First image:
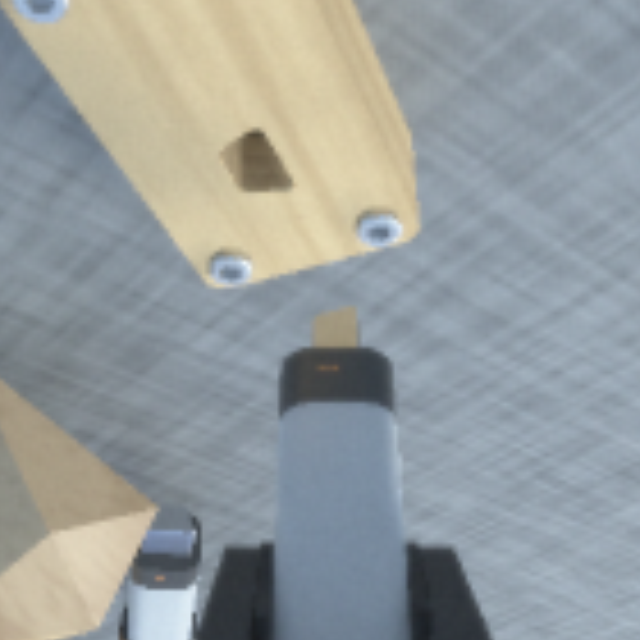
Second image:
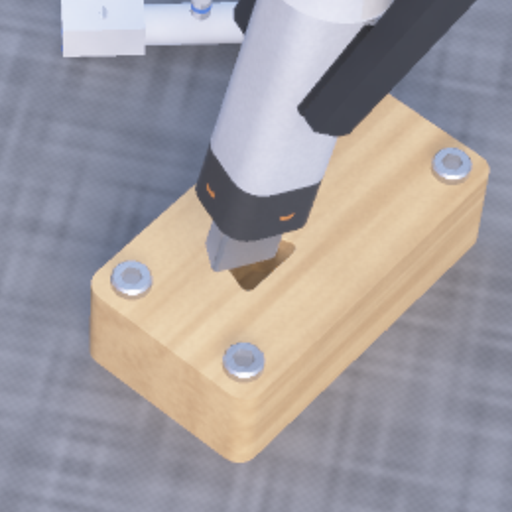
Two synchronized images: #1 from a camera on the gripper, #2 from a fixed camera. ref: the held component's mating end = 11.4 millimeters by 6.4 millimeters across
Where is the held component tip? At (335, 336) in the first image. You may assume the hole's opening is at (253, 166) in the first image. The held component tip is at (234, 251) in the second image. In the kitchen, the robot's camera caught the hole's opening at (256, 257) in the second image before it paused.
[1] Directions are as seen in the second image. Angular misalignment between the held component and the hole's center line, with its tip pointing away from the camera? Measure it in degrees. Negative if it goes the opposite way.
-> -8
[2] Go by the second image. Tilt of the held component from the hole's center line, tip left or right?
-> left
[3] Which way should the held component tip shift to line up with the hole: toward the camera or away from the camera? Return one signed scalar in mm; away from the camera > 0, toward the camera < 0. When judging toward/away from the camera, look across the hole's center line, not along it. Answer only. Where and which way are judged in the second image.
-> +14.8
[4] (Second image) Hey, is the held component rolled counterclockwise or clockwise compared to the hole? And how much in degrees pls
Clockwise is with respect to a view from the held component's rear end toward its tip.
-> clockwise, 21°
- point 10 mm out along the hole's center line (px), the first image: (253, 221)
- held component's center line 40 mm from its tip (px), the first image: (339, 575)
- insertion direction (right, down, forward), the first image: [-0.02, -0.84, 0.54]
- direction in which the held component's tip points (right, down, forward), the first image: [0.00, -0.70, 0.71]
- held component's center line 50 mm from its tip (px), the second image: (317, 12)
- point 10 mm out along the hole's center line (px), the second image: (260, 219)
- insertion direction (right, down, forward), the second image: [-0.05, 0.63, 0.77]
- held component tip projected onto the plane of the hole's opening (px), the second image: (227, 330)
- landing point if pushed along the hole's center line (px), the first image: (330, 219)
